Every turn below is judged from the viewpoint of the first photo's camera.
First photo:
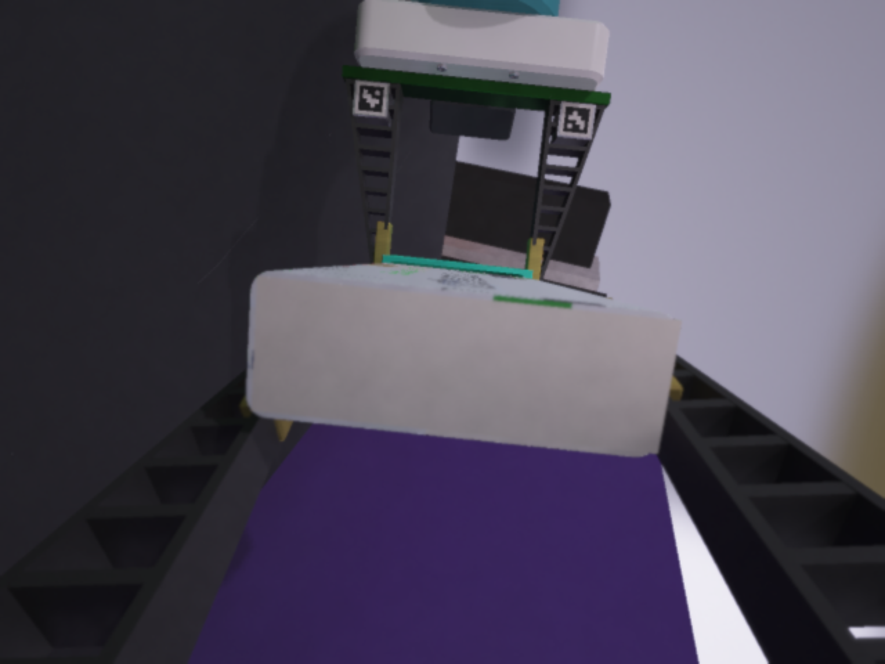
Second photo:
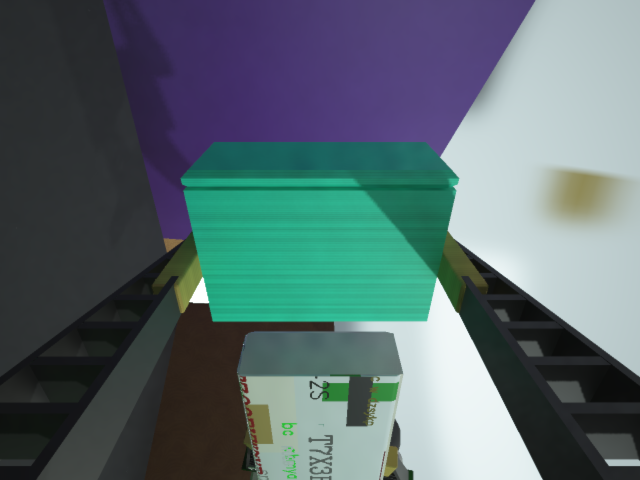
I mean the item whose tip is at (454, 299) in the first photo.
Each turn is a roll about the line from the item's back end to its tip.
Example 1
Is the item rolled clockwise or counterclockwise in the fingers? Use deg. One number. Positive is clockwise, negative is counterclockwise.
8.6

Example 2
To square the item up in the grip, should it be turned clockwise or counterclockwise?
Counterclockwise
